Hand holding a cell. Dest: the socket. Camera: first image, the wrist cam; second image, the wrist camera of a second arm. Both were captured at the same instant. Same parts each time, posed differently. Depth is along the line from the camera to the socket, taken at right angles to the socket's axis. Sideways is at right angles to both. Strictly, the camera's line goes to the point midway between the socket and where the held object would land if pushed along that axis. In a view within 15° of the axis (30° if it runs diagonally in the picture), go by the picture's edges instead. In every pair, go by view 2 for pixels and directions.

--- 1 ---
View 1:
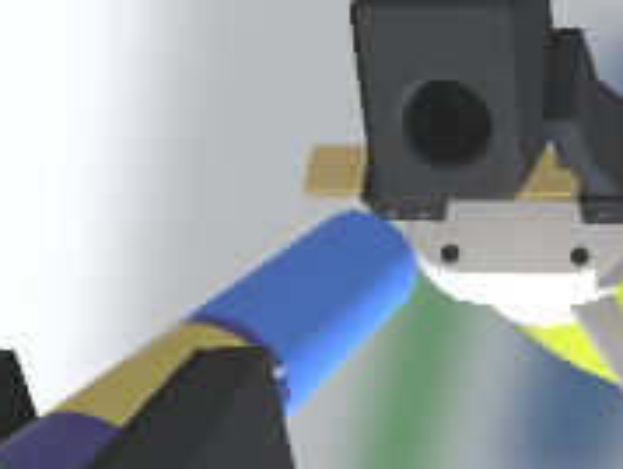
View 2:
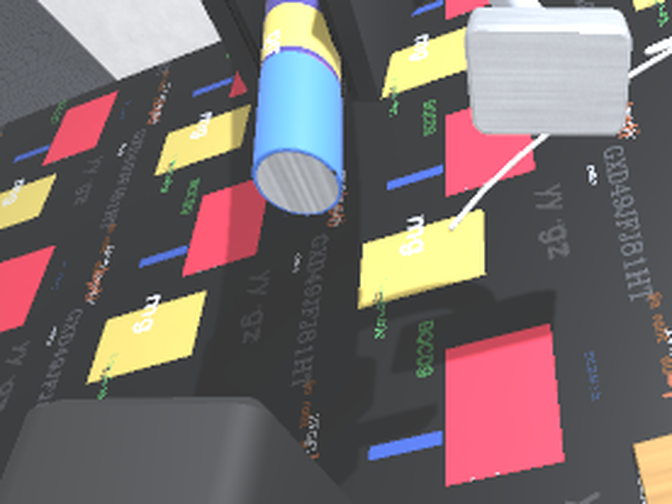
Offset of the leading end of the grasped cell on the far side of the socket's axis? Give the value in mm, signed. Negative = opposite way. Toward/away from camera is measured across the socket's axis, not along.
-4.8
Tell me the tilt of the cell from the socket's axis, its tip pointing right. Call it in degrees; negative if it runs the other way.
6
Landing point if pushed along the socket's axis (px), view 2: (243, 435)

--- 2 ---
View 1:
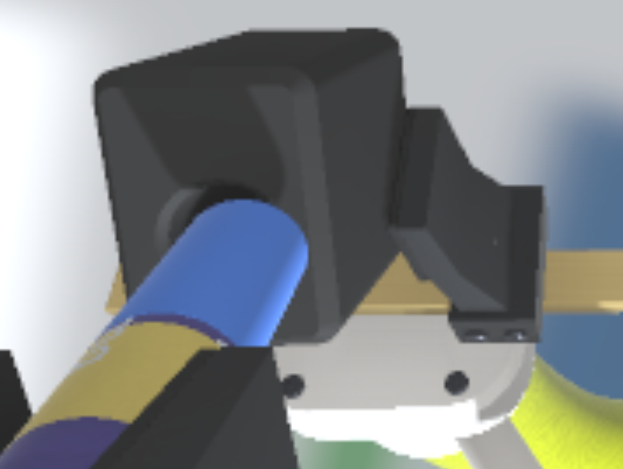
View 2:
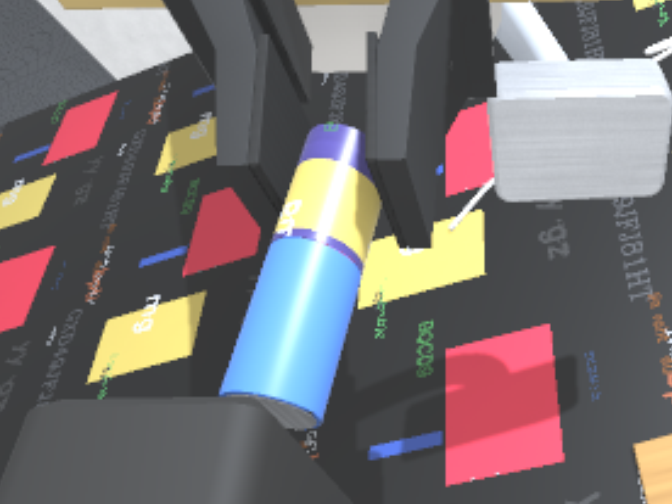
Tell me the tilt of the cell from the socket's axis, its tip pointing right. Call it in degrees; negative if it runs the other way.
-5
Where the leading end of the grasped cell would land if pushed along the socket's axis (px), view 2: (263, 447)

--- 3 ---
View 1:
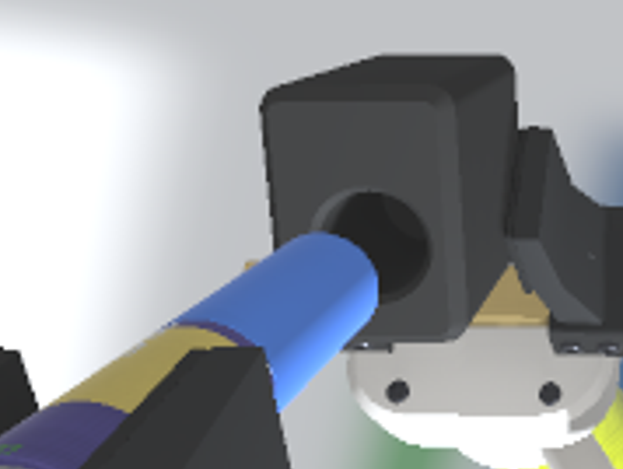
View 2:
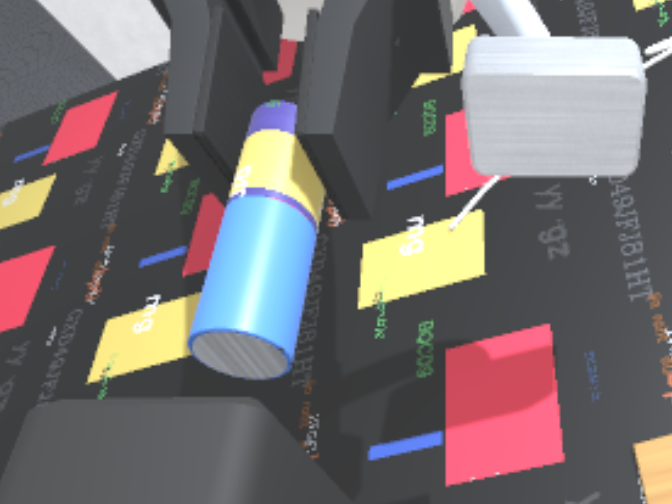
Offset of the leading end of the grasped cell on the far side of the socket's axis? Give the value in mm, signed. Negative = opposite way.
0.0
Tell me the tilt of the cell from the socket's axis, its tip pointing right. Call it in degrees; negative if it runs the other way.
0
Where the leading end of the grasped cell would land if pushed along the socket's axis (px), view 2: (220, 445)

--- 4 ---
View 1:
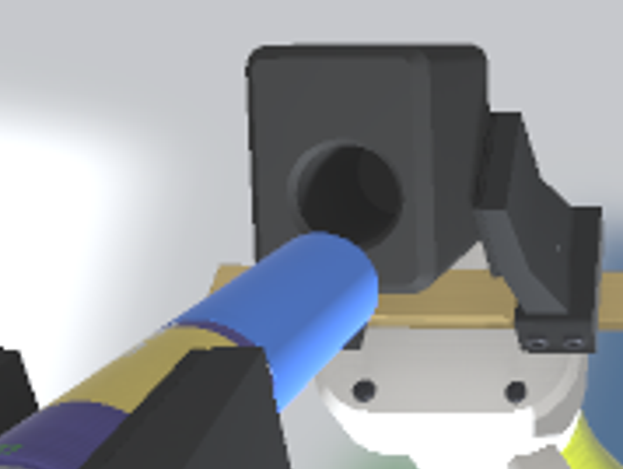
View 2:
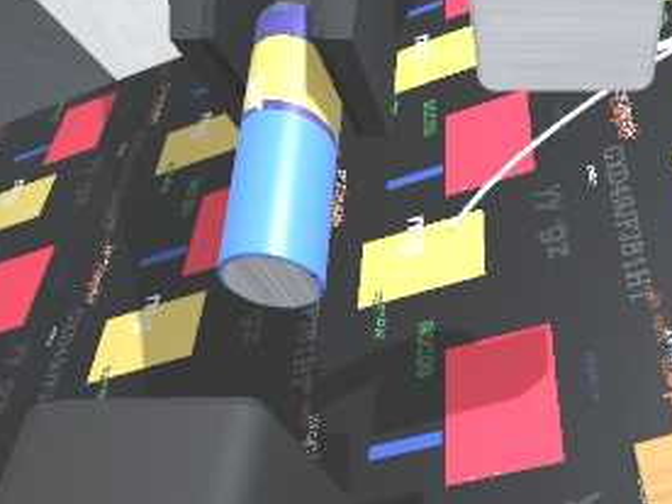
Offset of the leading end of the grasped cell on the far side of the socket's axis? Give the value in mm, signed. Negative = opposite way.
-9.7
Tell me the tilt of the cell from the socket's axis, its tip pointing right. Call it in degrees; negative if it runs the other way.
4
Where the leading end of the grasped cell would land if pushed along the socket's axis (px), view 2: (241, 420)
